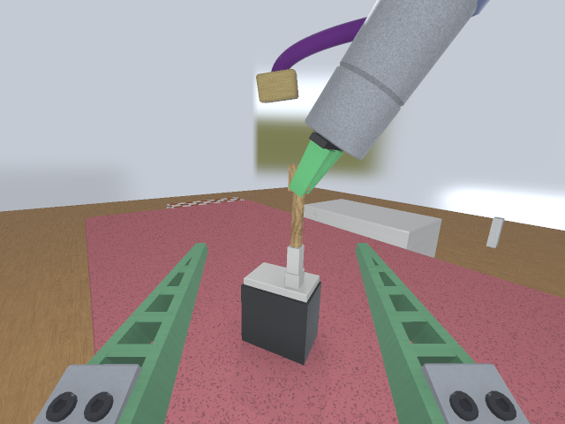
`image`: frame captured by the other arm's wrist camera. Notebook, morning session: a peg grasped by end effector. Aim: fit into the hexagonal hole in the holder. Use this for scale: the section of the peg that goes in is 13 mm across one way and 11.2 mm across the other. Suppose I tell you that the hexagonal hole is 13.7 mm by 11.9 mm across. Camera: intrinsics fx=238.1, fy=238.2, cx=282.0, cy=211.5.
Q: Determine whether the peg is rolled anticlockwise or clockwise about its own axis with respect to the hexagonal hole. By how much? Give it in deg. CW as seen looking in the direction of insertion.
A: Unclear from this view: probably between 24° clockwise and 16° anticlockwise. I'd look again from closer, or from another side.
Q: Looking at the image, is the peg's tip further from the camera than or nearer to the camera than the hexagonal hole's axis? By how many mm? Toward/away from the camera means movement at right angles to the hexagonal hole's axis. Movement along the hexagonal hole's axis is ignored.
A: Hard to tell from this view: probably between 8 mm nearer and 5 mm further. I'd look again from closer, or from another side.
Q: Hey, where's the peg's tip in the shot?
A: (296, 245)
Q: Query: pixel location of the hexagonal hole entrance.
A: (295, 245)
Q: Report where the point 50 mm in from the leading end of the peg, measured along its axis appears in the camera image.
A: (298, 201)
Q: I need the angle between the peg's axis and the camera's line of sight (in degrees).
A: 68°
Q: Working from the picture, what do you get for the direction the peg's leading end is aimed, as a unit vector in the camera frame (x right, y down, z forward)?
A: [-0.04, 0.97, 0.24]
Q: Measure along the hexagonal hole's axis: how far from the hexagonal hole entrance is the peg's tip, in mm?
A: 0 mm
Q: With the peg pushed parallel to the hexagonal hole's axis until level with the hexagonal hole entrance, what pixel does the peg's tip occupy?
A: (296, 245)
